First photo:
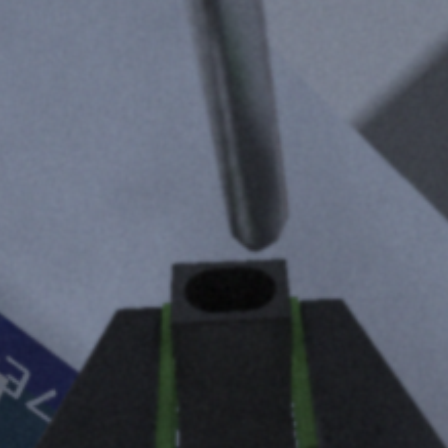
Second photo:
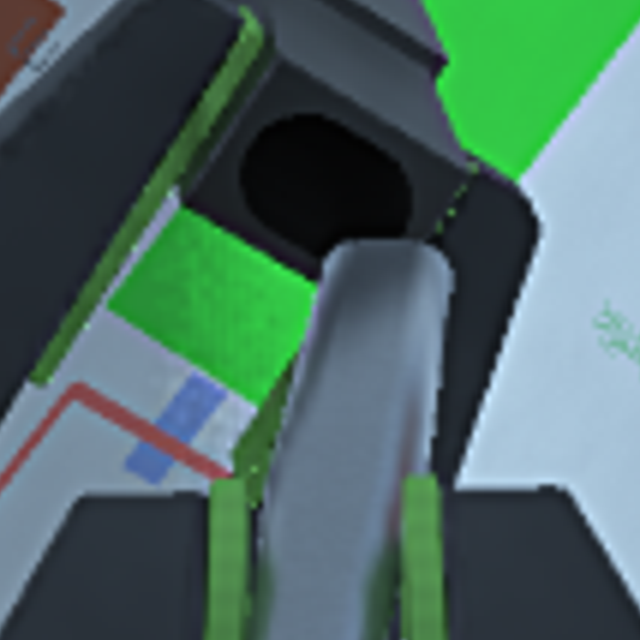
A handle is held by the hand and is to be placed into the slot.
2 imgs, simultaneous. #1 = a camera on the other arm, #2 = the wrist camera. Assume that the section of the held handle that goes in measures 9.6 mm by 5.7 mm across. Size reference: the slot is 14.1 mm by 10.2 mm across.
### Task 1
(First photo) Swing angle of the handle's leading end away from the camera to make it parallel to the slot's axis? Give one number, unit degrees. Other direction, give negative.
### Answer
-6
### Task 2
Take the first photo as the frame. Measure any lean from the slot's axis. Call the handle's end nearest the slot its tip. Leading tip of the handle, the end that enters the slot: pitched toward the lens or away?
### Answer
Away
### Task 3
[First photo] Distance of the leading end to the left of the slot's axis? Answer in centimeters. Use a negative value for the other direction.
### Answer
-0.50
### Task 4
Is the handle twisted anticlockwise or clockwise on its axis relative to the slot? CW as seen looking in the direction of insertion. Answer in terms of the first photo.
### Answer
Anticlockwise
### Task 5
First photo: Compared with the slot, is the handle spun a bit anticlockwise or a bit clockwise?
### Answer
anticlockwise
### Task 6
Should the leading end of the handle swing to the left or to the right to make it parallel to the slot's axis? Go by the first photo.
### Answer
Left
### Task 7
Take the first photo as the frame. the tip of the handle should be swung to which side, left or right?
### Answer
left
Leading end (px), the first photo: (262, 239)
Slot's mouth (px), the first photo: (230, 289)
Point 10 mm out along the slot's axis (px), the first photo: (228, 238)
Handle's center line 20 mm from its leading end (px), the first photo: (245, 133)
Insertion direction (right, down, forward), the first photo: [-0.03, 0.76, 0.65]
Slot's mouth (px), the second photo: (326, 190)
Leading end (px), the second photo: (390, 260)
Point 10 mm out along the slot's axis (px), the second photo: (335, 227)
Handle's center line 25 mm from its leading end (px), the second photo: (366, 381)
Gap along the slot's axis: 0.97 cm
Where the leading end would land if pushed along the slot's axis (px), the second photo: (379, 224)
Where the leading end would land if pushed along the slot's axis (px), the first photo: (263, 288)
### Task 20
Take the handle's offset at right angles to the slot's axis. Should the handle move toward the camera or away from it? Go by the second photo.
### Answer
toward
